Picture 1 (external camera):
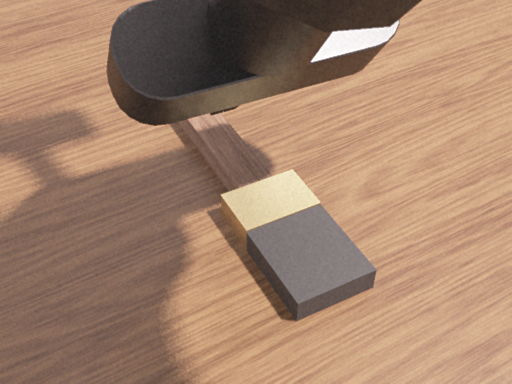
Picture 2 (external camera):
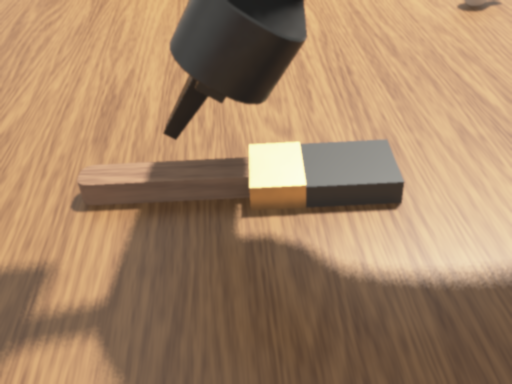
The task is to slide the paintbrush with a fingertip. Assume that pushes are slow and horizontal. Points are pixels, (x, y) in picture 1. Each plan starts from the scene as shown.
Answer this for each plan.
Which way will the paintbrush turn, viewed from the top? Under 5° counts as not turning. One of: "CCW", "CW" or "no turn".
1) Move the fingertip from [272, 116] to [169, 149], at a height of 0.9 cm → CCW
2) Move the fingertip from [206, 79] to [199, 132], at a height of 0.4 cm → CCW
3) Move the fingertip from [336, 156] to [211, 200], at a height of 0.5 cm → CCW
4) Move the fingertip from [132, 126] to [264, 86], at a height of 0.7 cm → CW
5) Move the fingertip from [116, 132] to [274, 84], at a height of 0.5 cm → CW
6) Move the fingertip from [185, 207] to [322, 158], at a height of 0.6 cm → CW
